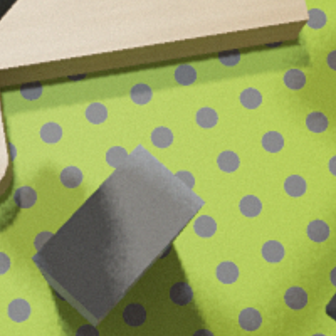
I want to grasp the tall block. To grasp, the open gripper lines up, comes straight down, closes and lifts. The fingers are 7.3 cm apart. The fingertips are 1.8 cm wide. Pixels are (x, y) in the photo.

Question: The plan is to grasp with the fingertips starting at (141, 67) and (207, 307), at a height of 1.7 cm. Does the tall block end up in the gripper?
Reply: No.
